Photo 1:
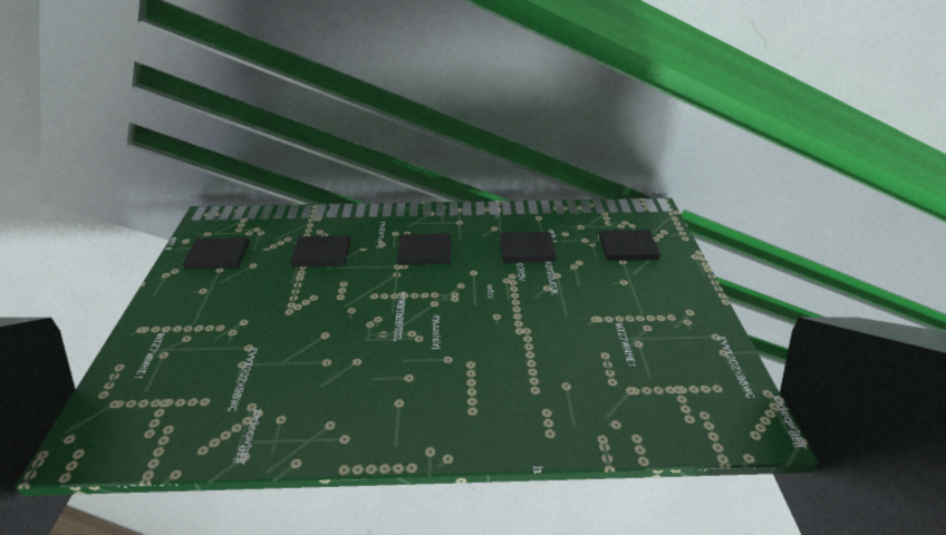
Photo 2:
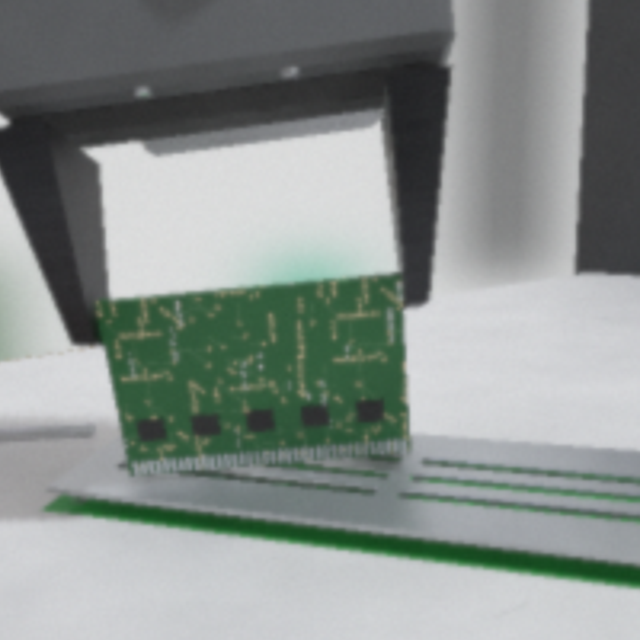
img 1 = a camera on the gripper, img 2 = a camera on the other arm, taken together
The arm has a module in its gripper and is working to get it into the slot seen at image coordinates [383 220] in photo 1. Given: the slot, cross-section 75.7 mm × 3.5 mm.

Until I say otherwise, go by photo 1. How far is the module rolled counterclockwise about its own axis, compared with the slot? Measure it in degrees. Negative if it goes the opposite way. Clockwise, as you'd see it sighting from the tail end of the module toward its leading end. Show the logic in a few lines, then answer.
Across its leading end, its midline runs from [202, 209] to [660, 201]
Matched to the slot, that would run from [194, 122] to [626, 272]
So it's rolled about 24° counterclockwise
Answer: 24
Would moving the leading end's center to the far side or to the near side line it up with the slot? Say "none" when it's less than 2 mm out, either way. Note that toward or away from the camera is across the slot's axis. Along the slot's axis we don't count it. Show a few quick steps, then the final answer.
Photo 1: leading end at [433, 205], slot at [383, 220]
Photo 2: leading end at [270, 463], slot at [238, 476]
Let g be the gap along the axis, d the offset away from photo 1's camera, and s the offset to the right in photo 1
s ≈ 7.5 mm
In photo 1 it looks -3.6 mm out along the axis: 0.56 g + 0.82 d - 0.06 s = -3.6
In photo 2 it looks 2.2 mm out along the axis: 0.91 g - 0.4 d - 0.12 s = 2.2
Solving: g = 1.3 mm, d = -4.7 mm
Answer: Far side
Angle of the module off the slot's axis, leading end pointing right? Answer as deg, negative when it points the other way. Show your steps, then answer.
Leading end at [433, 205]
30 mm back along its center line: [428, 347]
If it were straight, that would be at [426, 346]
The difference has a component of 2.1 px right
At about 8.72 px/mm, that's 2.1 / 8.72 = 0.2 mm
Its tail end leans asin(0.2 / 30) = 0° that way
Answer: 0
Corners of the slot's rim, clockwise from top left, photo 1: [131, 124], [593, 282], [583, 296], [129, 145]
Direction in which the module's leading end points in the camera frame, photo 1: [-0.03, -0.63, 0.78]
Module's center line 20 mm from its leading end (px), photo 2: [260, 392]
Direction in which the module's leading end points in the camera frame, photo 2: [0.09, 0.88, 0.47]
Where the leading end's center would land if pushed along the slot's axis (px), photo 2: [270, 468]
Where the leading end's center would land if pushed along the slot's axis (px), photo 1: [434, 201]
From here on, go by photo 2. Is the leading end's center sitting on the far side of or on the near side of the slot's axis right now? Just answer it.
Far side
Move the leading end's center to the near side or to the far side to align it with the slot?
Near side
